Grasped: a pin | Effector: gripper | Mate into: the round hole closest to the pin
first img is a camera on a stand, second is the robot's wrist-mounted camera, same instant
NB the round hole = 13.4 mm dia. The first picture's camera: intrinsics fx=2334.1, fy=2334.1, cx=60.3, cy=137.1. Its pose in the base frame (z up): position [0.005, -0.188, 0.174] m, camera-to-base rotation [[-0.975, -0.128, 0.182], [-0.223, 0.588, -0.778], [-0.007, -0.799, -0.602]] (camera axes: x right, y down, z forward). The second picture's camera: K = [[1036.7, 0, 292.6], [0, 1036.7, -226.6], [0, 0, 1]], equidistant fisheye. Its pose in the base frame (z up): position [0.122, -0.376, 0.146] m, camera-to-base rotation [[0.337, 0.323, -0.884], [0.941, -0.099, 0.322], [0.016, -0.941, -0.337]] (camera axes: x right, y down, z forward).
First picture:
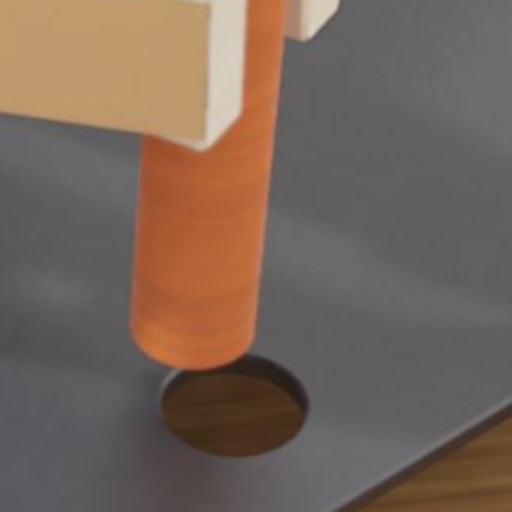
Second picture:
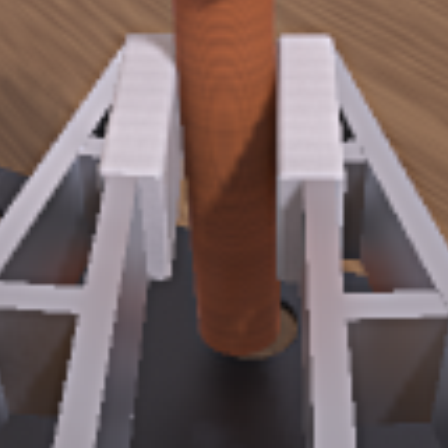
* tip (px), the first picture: x=191, y=335
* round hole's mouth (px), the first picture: x=233, y=403
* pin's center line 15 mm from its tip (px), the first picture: x=201, y=208
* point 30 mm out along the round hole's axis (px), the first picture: x=246, y=144
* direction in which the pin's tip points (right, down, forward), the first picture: [-0.03, 0.80, 0.60]
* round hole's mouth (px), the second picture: x=252, y=322
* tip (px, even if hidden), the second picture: x=240, y=330
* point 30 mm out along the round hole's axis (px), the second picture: x=250, y=176
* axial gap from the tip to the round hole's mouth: 4.7 mm
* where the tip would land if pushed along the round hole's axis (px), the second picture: x=240, y=350
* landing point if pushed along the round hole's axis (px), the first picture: x=190, y=372
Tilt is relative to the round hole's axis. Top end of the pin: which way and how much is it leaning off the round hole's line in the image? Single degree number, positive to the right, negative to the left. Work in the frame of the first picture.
1.9°
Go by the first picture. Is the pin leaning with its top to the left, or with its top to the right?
Top to the right
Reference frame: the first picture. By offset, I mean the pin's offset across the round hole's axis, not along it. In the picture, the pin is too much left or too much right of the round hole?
Too much left
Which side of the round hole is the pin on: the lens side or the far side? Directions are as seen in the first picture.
the far side
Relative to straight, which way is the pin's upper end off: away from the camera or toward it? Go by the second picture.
Its upper end is off away from the camera.
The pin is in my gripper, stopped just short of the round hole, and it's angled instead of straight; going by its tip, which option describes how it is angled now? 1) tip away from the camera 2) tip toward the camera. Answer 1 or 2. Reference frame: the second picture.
2
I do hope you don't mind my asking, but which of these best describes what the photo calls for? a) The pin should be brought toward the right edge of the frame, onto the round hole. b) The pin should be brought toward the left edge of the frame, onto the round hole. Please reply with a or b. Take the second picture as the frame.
a
